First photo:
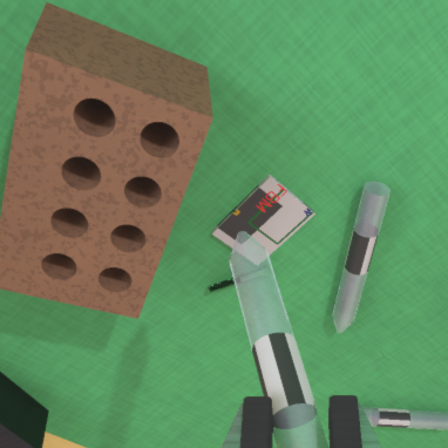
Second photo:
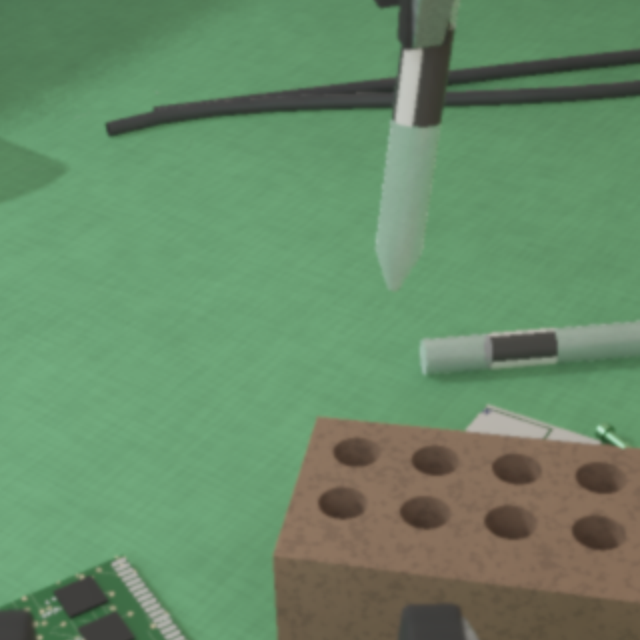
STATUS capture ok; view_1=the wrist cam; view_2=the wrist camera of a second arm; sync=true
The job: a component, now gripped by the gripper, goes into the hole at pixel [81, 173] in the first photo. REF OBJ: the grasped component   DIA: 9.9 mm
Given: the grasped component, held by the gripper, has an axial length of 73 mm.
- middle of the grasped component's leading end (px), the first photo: (242, 234)
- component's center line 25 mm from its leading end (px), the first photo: (262, 307)
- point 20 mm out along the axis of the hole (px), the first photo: (73, 214)
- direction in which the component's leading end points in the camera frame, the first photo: [-0.25, -0.78, 0.57]
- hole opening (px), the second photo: (425, 512)
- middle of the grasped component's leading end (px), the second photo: (393, 288)
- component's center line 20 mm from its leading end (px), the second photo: (405, 199)
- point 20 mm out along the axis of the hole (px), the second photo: (429, 435)
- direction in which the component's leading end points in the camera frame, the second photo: [-0.04, 0.83, 0.55]
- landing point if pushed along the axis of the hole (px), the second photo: (390, 392)
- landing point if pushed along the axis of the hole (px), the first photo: (234, 178)

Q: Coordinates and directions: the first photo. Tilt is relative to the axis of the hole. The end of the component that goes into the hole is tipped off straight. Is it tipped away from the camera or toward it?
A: toward

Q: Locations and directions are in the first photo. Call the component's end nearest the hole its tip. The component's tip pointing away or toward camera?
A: toward

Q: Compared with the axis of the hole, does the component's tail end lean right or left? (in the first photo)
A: right

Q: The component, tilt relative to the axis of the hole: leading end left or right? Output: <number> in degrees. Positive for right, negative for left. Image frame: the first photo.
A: -7

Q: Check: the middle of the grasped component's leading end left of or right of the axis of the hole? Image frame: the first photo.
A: right

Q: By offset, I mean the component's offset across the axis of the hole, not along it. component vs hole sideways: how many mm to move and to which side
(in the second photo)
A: 8.5 mm, right

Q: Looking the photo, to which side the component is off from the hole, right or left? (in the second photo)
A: Left
